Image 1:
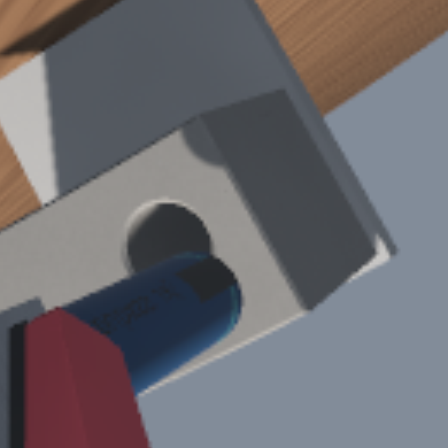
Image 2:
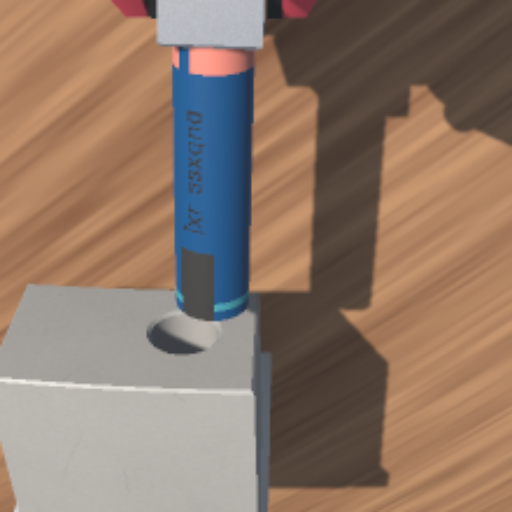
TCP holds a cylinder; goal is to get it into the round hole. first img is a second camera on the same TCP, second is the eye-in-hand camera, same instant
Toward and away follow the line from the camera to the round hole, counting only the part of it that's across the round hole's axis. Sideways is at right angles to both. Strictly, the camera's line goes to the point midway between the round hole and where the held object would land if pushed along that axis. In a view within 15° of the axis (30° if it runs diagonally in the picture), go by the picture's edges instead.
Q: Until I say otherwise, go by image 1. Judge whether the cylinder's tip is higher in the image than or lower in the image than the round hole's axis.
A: lower
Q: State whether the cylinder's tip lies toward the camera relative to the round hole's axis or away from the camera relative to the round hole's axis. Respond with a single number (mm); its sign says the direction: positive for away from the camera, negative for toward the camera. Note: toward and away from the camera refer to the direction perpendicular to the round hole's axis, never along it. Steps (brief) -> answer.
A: Image 1: tip at x=195, y=298, round hole at x=166, y=248
Image 2: tip at x=212, y=300, round hole at x=184, y=331
Let g be the gap along the axis, d the offset away from image 1's camera, and s the offset downward in image 1
s ≈ 6.3 mm
In image 1 it looks -0.3 mm out along the axis: 0.43 g + 0.9 d - 0.04 s = -0.3
In image 2 it looks 4.1 mm out along the axis: 0.8 g + 0.08 d - 0.6 s = 4.1
Solving: g = 10.3 mm, d = -5.0 mm
So: -5.0
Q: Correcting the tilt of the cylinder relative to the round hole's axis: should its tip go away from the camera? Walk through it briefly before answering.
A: If it were straight, the cylinder would be seen about 26° from end-on
It's seen about 24° from end-on
Its back end leans 26 - 24 = 2° toward the camera, so its tip points away from the camera
So: no
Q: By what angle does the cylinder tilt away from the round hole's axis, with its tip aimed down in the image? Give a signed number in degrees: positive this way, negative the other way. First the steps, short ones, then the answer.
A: Tip at x=195, y=298
10 mm back along its center line: x=158, y=319
If it were straight, that would be at x=156, y=322
The difference has a component of 1.6 px up in the image
At about 10.26 px/mm, that's 1.6 / 10.26 = 0.2 mm
Its back end leans asin(0.2 / 10) = 1° that way, so its tip points down in the image
So: 1
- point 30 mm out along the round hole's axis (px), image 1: x=37, y=310
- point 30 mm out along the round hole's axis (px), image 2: x=172, y=154
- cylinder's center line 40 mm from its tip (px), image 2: x=213, y=24
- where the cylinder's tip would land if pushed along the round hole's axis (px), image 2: x=215, y=357
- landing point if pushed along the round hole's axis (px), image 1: x=231, y=276
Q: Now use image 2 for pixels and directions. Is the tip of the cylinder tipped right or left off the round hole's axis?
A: left
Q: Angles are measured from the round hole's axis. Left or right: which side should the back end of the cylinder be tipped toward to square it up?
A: Left
